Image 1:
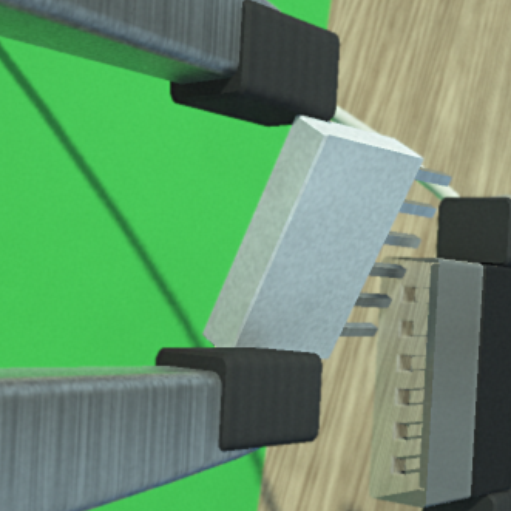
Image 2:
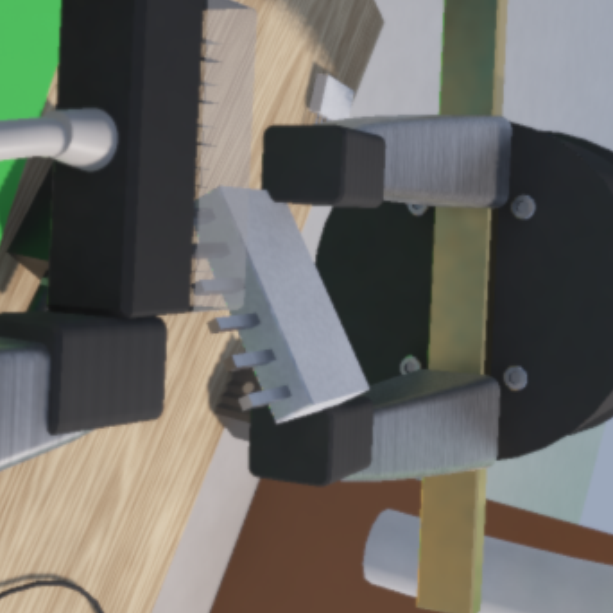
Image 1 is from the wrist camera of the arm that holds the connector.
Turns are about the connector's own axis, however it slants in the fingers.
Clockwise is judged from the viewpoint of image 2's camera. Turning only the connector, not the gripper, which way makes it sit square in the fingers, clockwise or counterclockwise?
Clockwise
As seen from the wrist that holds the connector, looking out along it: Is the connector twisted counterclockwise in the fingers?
No
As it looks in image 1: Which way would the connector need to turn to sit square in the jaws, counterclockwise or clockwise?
Counterclockwise
